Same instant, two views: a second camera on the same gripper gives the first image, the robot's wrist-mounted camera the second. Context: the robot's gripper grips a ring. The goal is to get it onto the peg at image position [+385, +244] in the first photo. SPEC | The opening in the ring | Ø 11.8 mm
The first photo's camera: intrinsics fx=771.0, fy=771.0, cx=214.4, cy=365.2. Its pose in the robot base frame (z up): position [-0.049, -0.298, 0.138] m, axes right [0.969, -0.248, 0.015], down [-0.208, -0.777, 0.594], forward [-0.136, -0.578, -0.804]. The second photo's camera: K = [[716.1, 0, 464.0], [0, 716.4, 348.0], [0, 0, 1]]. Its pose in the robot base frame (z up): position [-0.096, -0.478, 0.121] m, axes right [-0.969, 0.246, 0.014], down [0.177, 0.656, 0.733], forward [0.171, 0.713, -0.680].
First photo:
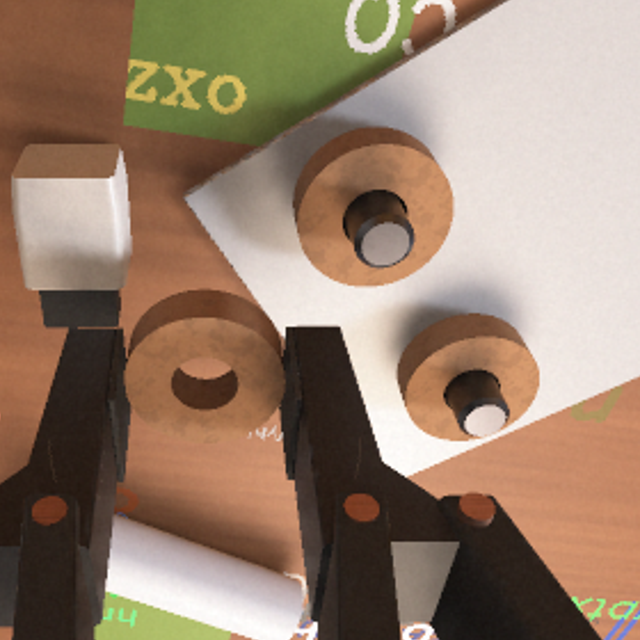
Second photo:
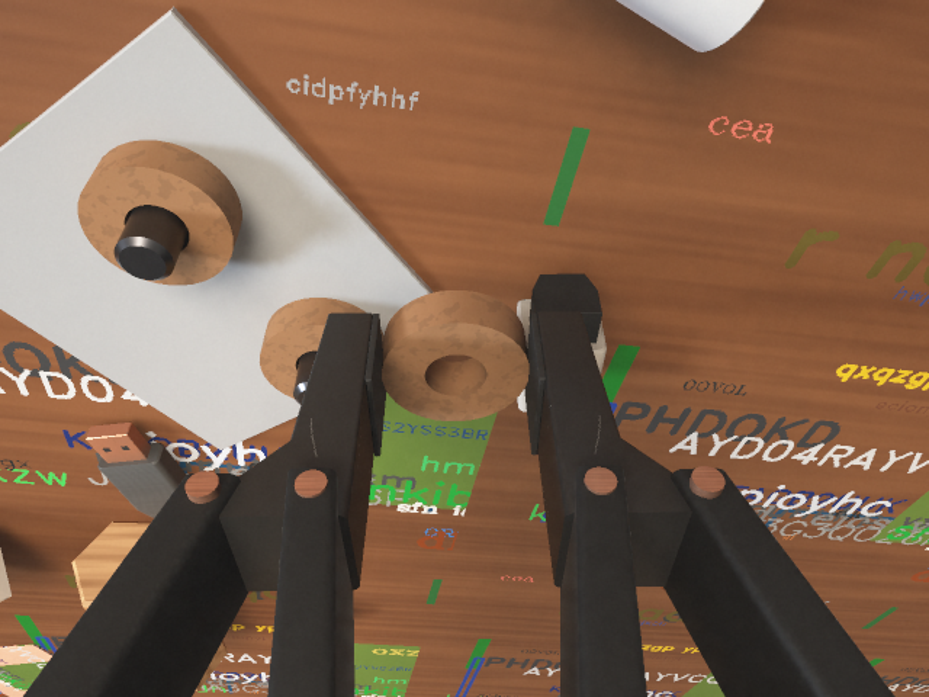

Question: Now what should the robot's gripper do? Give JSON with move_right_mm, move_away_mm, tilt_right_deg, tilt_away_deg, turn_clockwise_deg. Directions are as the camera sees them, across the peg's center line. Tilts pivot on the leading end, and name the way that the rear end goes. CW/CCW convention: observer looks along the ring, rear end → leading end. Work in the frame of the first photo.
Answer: {"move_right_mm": 34.5, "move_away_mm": -14.0, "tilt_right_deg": 1, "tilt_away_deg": -1, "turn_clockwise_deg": 0}
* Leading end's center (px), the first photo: (205, 353)
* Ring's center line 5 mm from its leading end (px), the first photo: (205, 370)
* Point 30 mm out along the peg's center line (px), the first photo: (427, 345)
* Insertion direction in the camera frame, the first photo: [-0.01, -0.59, 0.80]
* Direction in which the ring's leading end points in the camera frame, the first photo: [0.01, -0.61, 0.80]
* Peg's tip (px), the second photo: (316, 400)
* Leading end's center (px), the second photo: (454, 341)
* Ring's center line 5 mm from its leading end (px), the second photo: (455, 360)
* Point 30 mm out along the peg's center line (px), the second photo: (296, 521)
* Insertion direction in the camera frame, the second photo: [-0.01, -0.73, 0.68]
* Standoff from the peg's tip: 2.3 mm
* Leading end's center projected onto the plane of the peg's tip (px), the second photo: (454, 333)
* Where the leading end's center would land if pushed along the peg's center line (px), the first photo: (205, 346)
